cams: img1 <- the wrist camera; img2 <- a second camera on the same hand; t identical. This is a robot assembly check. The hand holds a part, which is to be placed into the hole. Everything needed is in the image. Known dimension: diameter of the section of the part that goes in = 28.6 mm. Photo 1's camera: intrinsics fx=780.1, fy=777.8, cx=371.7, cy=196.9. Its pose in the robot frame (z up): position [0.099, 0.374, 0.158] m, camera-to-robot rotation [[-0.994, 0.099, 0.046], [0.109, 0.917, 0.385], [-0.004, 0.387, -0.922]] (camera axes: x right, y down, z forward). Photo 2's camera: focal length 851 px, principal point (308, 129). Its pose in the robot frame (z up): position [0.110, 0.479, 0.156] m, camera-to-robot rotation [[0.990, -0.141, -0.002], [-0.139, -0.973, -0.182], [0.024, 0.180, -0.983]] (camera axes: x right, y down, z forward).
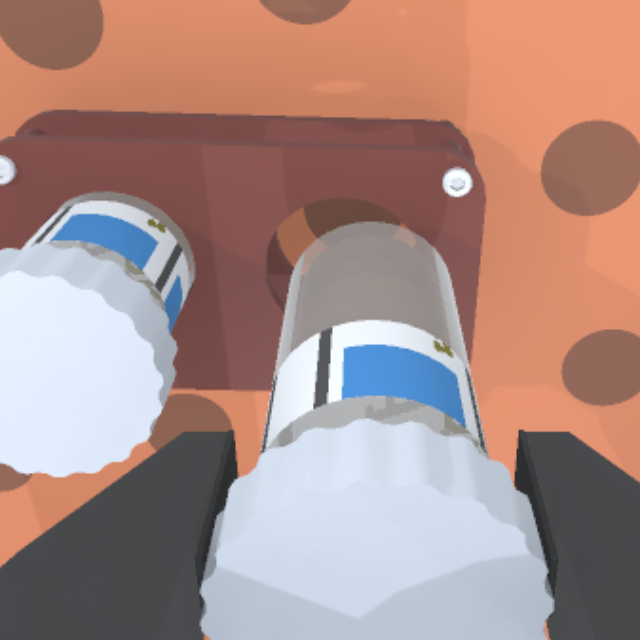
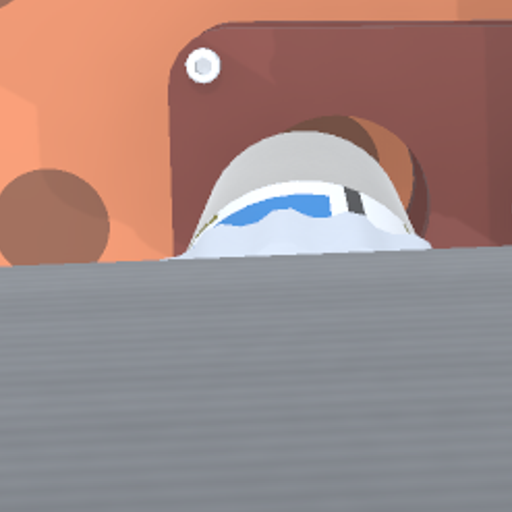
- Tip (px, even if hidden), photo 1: (370, 292)
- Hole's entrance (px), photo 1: (343, 270)
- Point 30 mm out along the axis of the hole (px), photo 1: (335, 363)
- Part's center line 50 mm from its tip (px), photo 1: (374, 507)
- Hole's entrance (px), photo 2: (336, 208)
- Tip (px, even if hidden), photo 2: (304, 226)
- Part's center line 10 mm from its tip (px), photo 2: (304, 247)
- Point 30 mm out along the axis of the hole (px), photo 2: (349, 276)
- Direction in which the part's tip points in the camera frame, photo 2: [-0.01, -0.17, 0.99]
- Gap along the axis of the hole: 8.4 mm
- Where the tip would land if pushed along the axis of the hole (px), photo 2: (303, 210)
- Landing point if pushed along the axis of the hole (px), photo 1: (370, 269)

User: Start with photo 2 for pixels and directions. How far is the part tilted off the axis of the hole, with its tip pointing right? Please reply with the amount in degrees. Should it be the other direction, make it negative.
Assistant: +0.8

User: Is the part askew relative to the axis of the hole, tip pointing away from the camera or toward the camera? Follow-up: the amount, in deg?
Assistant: Away, 0.7°

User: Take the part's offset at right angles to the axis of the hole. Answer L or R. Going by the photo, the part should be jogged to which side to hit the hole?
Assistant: R
